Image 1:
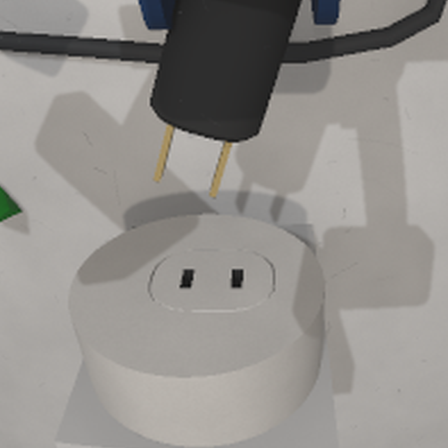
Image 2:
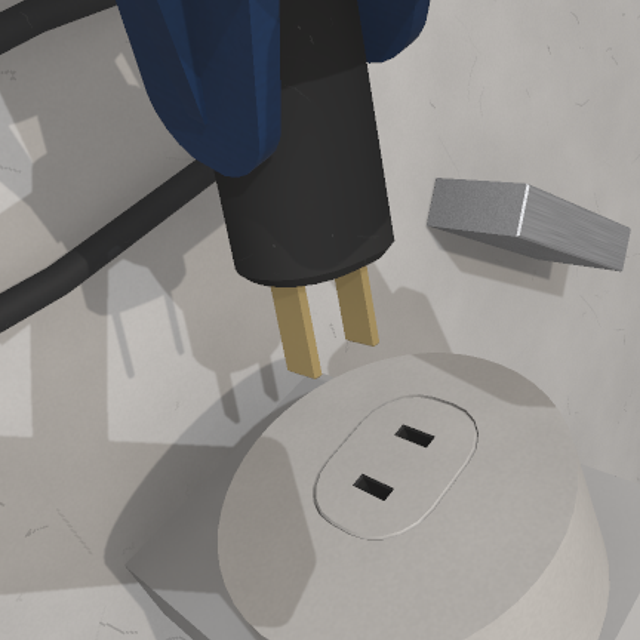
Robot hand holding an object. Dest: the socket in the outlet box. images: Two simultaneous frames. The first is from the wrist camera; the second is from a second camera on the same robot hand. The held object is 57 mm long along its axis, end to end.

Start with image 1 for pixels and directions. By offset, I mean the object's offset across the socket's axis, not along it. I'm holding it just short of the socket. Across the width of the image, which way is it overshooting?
To the left.

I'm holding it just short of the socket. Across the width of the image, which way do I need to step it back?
To the right.

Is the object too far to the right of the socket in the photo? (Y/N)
N

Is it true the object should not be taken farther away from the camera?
No

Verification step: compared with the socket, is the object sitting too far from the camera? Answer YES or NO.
NO

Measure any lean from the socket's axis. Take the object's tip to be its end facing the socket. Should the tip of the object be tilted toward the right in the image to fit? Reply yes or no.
yes
